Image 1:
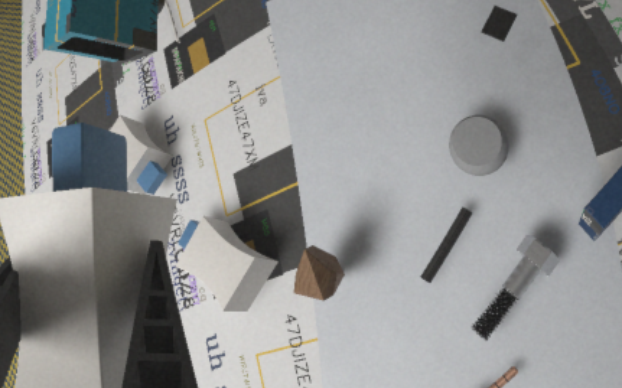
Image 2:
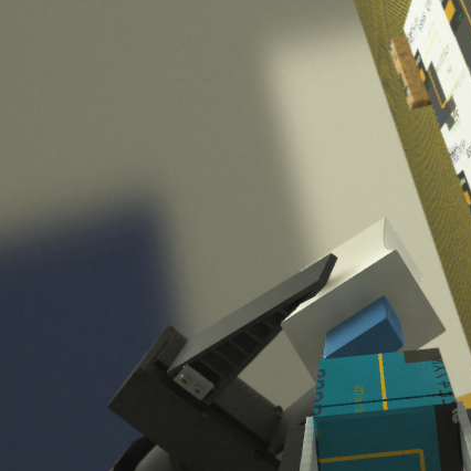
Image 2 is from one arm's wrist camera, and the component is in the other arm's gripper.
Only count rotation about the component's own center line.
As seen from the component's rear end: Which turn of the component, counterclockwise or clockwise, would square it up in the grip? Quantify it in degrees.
Clockwise, 21°
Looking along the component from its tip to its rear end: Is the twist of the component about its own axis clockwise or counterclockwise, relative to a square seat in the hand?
Clockwise
